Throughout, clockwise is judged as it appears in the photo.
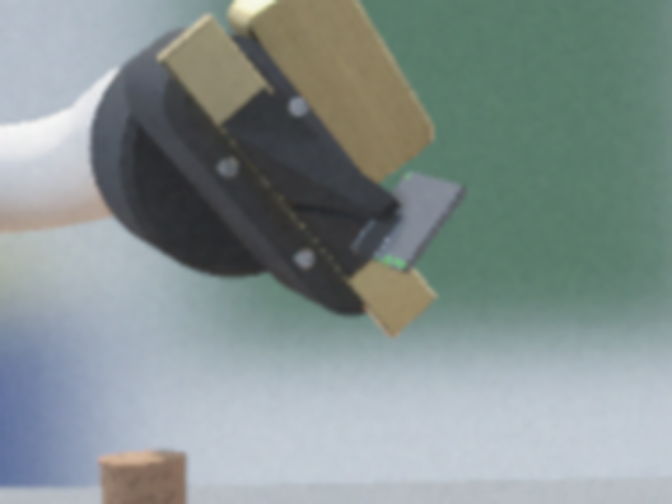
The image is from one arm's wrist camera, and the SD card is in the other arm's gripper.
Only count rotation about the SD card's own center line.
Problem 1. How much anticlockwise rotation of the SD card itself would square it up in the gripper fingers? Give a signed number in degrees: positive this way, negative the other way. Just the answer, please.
-11
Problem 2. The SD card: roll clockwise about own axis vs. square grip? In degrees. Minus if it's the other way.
-11
